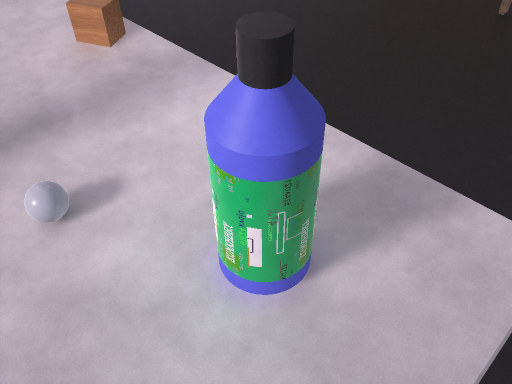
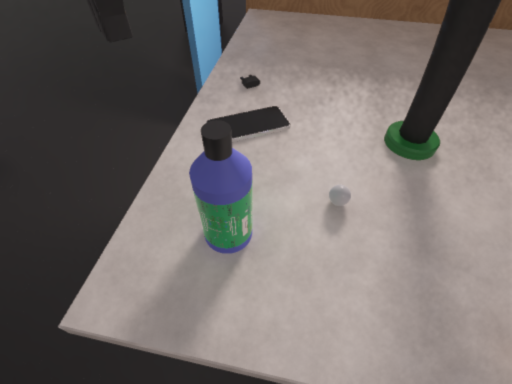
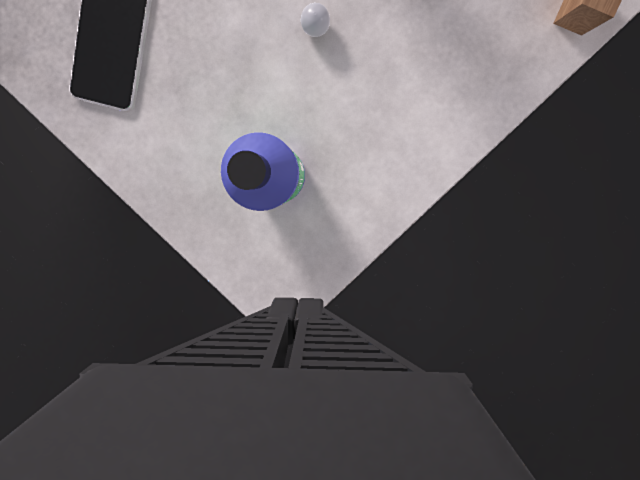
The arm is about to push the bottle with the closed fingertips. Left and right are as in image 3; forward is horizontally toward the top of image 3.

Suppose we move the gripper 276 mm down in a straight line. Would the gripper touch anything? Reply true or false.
false
